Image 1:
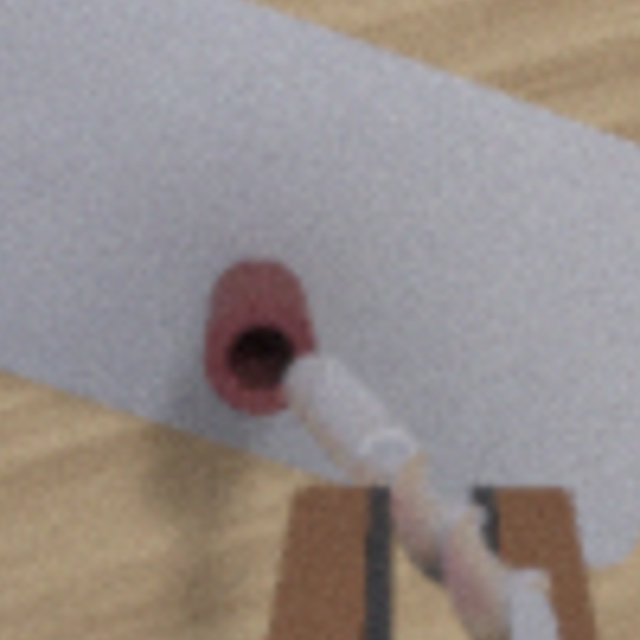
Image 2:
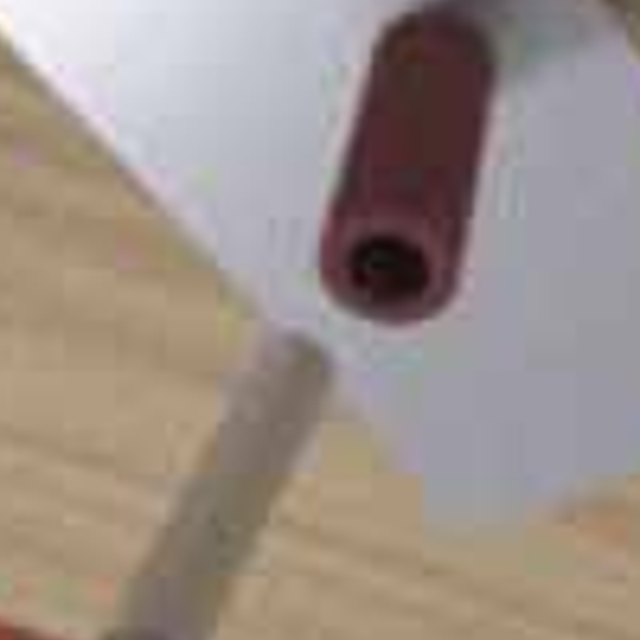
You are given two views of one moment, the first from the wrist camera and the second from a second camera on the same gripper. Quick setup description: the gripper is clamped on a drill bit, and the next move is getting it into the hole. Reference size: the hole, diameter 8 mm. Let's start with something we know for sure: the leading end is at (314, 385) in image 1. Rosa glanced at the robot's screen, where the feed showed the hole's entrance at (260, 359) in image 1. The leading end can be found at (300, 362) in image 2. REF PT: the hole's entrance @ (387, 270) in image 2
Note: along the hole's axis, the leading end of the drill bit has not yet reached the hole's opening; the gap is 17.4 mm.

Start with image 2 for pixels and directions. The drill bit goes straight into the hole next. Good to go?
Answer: Not yet. Tilt the drill bit's tail end 7 deg right and 3 deg away from the camera, pivoting on its leading end. Move the drill bit 5.4 mm right and 1.6 mm away from the camera. Then guide it straight in.
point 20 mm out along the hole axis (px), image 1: (263, 395)
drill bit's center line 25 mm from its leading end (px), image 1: (360, 437)
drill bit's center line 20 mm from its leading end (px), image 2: (224, 507)
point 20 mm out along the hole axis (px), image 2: (353, 412)
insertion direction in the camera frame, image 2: [0.31, -0.72, 0.63]
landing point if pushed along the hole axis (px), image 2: (334, 241)
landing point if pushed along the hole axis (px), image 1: (308, 355)
